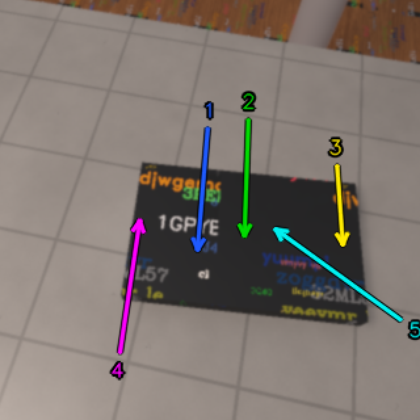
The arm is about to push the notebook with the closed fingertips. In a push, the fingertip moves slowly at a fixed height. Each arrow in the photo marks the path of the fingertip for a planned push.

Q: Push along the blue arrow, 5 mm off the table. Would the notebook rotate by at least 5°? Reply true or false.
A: true
